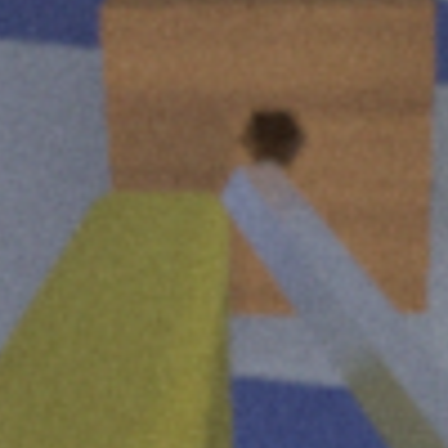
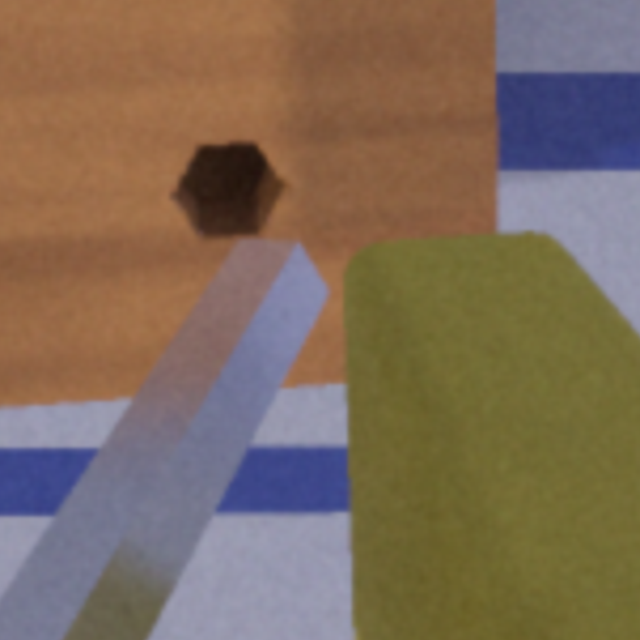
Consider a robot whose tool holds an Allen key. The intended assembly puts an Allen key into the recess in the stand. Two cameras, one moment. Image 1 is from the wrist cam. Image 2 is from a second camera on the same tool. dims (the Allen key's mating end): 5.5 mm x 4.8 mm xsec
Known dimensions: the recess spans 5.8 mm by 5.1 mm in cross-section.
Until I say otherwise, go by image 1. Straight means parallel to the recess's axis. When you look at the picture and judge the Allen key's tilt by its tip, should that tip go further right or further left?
The tip should go further right.
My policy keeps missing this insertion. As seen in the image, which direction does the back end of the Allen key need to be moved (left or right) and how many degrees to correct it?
Left, 18.3 degrees
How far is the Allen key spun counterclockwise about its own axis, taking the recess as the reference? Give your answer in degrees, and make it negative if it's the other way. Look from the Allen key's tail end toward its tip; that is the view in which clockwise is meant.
-0.3
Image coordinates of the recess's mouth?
[272, 139]
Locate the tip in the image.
[255, 192]
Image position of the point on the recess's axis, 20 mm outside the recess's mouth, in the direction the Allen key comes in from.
[263, 232]
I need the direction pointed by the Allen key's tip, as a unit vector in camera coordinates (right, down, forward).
[-0.31, -0.33, 0.89]
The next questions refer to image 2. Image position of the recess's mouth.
[229, 191]
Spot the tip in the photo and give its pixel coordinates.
[272, 286]
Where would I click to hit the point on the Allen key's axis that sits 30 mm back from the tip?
[81, 608]
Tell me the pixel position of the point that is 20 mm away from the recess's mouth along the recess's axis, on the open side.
[268, 352]
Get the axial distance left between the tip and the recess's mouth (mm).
13 mm
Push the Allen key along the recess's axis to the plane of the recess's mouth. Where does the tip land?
[247, 192]
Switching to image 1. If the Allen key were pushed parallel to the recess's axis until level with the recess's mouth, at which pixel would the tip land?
[261, 138]
